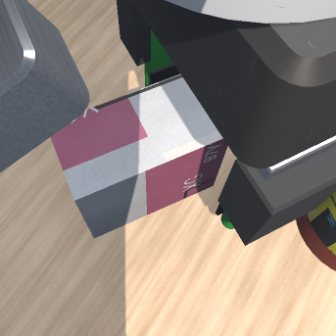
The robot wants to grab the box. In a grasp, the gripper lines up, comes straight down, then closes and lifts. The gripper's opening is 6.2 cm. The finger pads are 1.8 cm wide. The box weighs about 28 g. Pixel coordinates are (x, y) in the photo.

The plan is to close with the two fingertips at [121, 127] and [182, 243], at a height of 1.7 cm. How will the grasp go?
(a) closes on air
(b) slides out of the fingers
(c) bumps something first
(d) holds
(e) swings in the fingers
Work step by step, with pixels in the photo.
Way in: clear.
The fingers overlap it by 3.6 cm from their tips.
Width at the pads: 3.3 cm
Once gripped, the pads press on it head-on.
Weight: about 28 g
Center of mass: [139, 159], 0.1 cm horizontally from the middle of where it's gripped
The pads can hold that.
Answer: d
